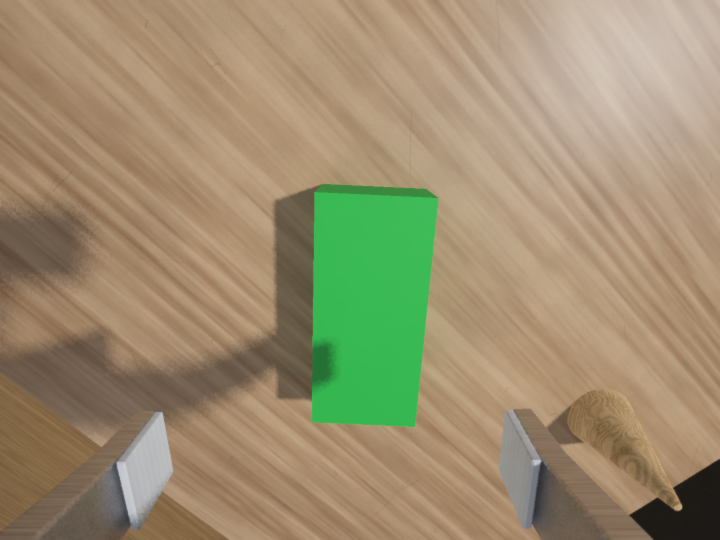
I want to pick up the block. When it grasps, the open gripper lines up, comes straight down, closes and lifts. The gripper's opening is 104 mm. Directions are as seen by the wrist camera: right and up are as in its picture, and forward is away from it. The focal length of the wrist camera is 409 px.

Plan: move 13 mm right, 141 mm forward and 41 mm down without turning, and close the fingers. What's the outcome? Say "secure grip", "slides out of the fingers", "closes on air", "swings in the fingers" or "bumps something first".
slides out of the fingers

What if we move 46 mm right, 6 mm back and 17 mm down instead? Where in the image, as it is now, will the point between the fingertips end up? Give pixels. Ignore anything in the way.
[487, 505]

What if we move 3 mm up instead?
[334, 430]

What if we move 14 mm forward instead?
[336, 423]

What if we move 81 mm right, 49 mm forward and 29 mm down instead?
[527, 460]
